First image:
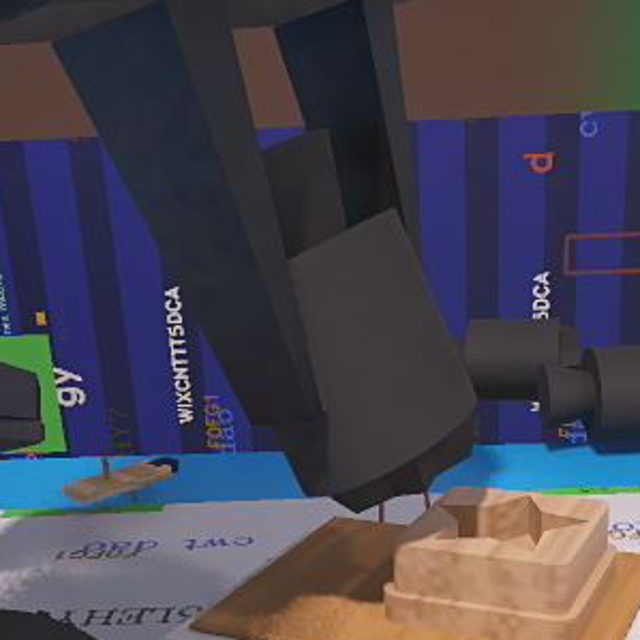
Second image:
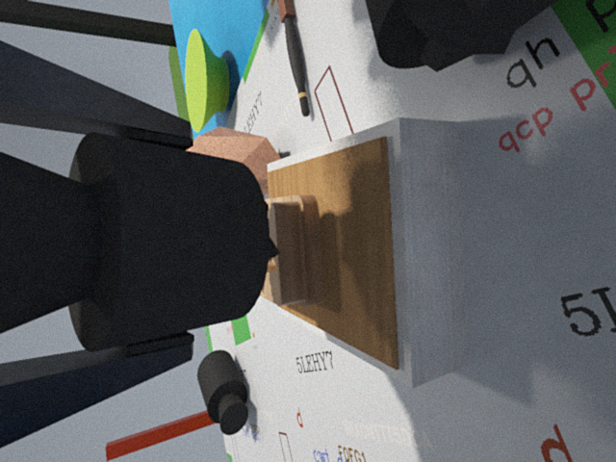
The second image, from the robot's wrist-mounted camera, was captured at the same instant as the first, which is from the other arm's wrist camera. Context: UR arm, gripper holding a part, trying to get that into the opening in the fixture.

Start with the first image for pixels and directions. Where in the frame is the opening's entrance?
(504, 521)
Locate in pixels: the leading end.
(409, 481)
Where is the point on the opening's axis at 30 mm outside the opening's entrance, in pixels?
(504, 368)
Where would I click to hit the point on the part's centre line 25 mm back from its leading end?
(354, 363)
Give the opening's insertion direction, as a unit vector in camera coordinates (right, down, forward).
[0.05, 0.93, 0.36]
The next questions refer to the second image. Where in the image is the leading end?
(252, 239)
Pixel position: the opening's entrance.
(259, 251)
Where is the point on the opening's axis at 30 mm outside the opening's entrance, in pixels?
(175, 262)
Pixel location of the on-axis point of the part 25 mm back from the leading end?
(180, 240)
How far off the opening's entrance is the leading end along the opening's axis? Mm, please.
8.5 mm
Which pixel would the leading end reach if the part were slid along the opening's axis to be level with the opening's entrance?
(276, 236)
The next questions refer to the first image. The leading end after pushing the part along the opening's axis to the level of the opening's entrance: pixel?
(410, 522)
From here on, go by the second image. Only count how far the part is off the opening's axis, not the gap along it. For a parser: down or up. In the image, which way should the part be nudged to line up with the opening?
down
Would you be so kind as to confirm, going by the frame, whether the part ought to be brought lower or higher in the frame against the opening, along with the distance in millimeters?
Lower, 4.4 mm
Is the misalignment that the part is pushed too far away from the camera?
No
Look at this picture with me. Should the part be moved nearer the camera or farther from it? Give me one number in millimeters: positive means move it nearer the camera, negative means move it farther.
-17.7 mm
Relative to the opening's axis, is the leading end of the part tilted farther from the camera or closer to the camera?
Farther
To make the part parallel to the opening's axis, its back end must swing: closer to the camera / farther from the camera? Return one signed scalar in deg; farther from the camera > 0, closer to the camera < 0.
22.1
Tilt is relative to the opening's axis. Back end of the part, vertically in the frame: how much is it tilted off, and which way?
3.9°, up
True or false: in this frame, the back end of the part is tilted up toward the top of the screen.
True
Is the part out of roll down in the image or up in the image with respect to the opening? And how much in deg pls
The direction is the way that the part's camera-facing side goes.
2.1 deg up
